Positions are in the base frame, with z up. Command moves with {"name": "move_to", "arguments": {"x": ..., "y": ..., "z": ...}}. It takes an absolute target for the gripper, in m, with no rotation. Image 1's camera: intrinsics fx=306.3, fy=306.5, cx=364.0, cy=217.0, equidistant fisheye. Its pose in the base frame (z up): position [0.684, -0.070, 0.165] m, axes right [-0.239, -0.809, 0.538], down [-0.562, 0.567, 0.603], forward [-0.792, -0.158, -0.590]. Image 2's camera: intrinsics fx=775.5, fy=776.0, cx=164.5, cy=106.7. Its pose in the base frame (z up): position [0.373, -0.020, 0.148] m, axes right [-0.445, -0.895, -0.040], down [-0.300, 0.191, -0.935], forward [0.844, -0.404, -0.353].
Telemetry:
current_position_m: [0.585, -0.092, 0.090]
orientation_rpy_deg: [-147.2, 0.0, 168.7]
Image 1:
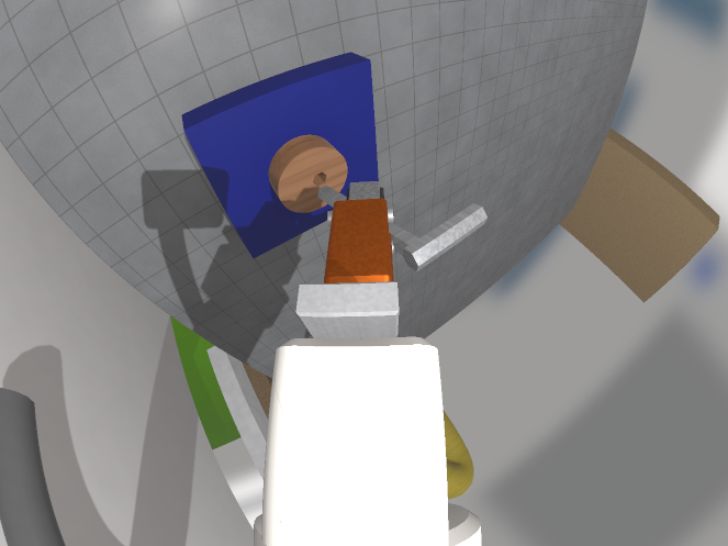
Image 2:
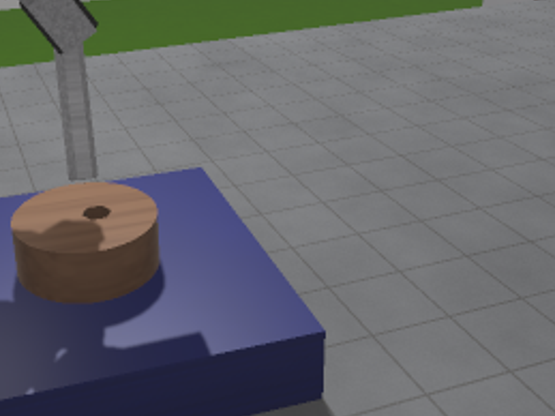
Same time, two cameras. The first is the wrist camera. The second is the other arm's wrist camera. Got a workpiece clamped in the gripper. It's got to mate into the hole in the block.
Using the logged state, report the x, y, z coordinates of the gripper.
[0.585, -0.092, 0.090]

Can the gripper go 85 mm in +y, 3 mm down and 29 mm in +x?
{"name": "move_to", "arguments": {"x": 0.614, "y": -0.007, "z": 0.087}}
